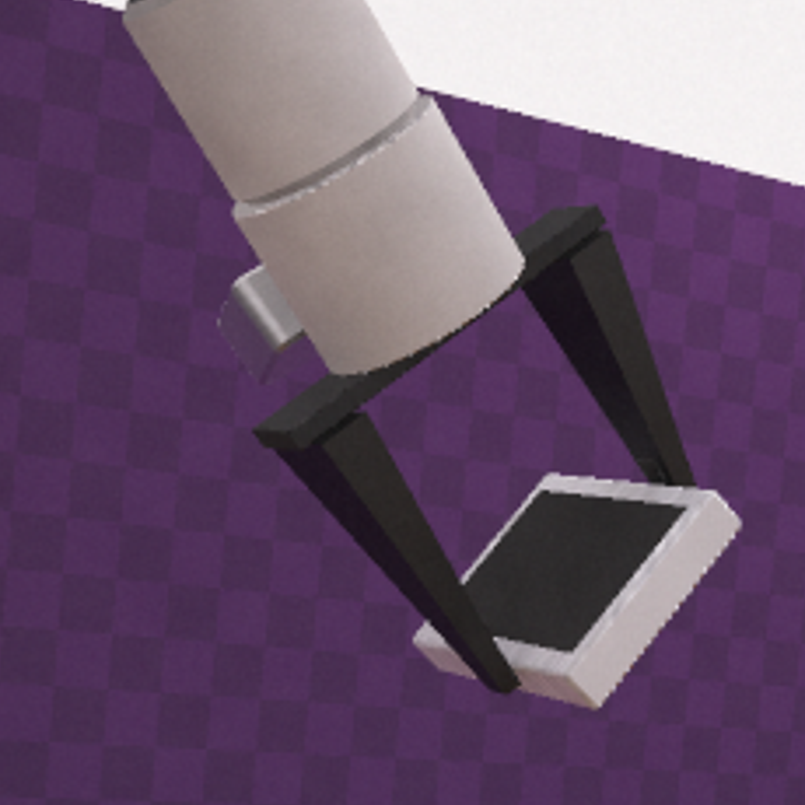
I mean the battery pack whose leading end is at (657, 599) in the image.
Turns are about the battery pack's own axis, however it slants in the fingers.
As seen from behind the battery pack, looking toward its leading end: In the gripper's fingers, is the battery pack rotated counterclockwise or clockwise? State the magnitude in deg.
Clockwise, 12°
